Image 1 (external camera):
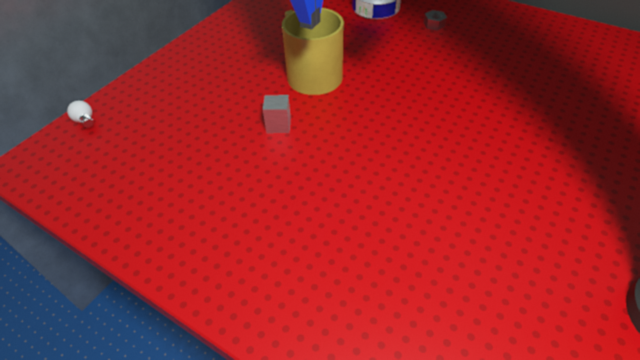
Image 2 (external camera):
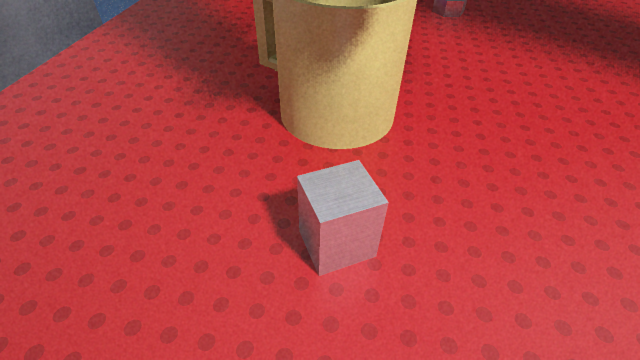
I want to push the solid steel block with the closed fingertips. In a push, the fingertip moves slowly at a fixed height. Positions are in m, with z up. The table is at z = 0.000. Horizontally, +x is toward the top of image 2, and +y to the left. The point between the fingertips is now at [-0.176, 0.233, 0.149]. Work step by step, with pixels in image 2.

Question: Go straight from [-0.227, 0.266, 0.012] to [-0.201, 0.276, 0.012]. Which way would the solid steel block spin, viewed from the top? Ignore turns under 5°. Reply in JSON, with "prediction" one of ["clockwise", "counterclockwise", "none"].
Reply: Center of mass: [338, 218]
Path: [372, 294] to [345, 243]
The line of the push goes through the center of mass.
That leaves almost no lever to turn it.
Answer: {"prediction": "none"}
